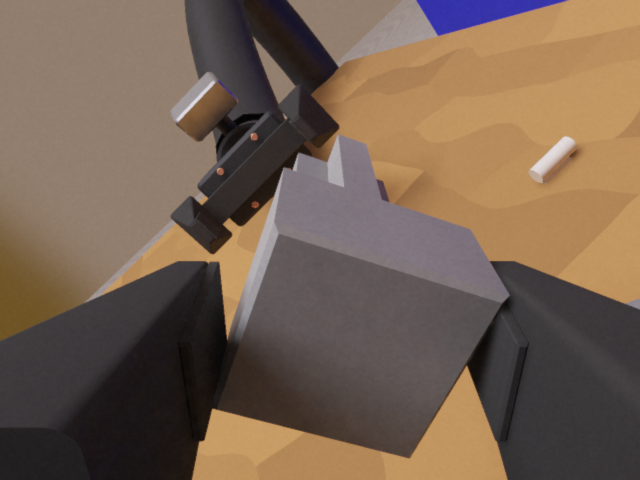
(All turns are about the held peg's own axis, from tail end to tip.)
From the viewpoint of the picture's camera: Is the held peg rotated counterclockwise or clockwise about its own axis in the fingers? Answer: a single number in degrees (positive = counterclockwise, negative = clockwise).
-19
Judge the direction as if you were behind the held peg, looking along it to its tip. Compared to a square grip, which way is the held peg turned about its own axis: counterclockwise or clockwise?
clockwise
